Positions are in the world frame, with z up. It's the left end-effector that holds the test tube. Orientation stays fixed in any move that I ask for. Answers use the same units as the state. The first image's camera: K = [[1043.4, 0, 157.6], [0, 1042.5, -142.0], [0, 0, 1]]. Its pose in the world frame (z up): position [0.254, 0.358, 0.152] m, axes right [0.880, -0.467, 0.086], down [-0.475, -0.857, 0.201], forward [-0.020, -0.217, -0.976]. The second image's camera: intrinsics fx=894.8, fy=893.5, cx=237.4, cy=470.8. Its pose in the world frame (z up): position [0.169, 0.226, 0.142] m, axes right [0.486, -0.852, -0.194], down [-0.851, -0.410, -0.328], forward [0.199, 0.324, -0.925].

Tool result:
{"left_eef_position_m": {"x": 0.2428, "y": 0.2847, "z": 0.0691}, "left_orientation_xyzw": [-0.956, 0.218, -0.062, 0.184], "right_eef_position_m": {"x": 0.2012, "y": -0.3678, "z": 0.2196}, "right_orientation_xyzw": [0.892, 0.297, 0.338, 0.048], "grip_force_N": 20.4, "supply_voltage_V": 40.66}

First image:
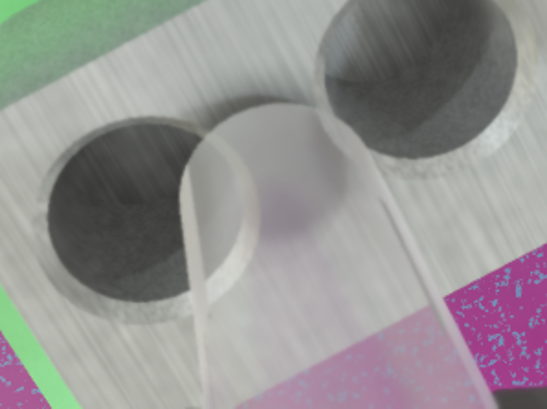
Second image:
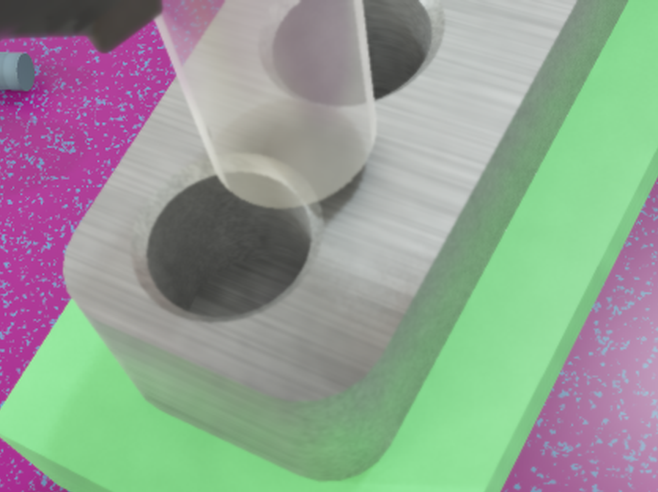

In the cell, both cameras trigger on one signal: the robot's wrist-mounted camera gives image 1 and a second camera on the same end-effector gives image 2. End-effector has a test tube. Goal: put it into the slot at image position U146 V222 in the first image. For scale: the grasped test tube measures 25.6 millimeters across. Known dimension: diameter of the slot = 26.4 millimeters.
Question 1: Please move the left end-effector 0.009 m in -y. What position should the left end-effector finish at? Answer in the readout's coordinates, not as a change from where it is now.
{"x": 0.2428, "y": 0.2757, "z": 0.0691}
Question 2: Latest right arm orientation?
[0.892, 0.297, 0.338, 0.048]
